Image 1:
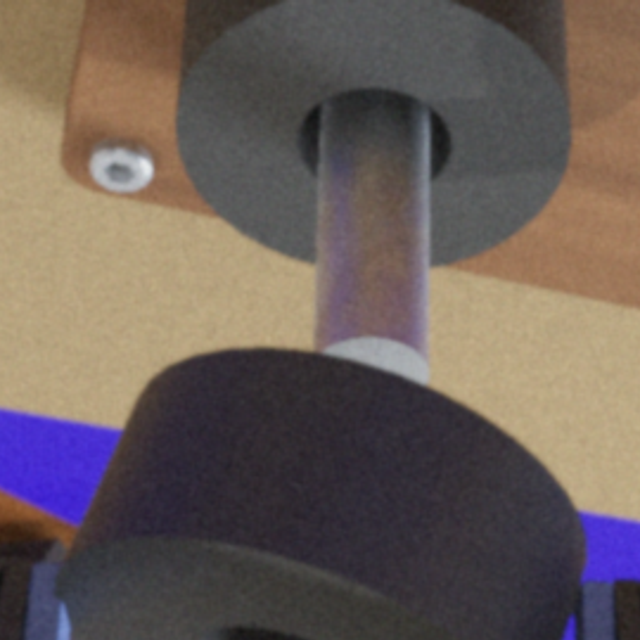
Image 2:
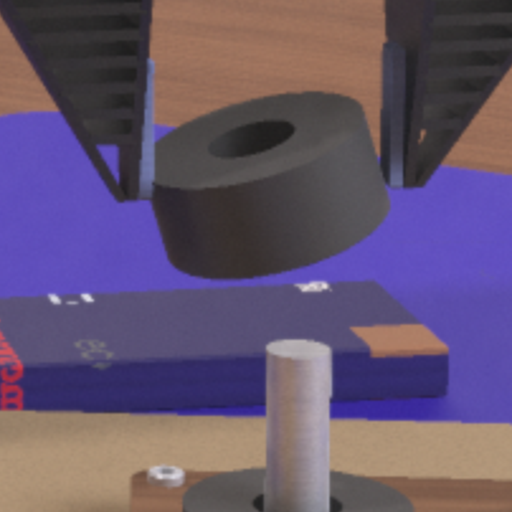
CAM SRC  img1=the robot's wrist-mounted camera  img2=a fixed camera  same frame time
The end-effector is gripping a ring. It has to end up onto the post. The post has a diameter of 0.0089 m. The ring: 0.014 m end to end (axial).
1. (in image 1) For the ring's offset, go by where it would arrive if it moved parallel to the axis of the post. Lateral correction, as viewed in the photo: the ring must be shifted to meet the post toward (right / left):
Right
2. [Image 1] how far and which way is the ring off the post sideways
0.6 mm left
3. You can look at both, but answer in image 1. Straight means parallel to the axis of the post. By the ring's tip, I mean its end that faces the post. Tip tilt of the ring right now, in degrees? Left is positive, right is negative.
-16.8°
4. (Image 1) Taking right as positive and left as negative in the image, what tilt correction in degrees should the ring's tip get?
-16.8°
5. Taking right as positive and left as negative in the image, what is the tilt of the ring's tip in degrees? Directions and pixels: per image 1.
16.8°
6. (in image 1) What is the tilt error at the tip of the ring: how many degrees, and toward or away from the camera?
2.0° toward the camera
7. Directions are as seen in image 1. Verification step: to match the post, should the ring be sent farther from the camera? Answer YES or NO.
YES
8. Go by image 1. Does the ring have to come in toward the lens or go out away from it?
out
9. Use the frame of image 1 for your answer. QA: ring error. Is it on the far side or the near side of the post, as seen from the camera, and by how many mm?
Near side, 7.1 mm
